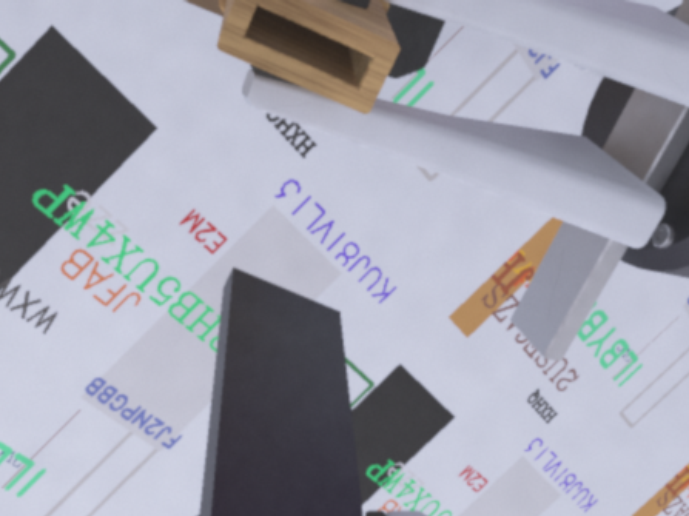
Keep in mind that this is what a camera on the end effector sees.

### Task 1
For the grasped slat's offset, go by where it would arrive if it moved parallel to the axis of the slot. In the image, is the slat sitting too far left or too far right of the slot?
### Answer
Left
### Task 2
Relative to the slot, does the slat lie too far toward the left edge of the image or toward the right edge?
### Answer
It lies too far toward the left edge.
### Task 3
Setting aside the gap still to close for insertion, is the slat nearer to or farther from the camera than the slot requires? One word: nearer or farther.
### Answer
farther
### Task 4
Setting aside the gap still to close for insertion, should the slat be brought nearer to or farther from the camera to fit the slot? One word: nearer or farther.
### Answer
nearer
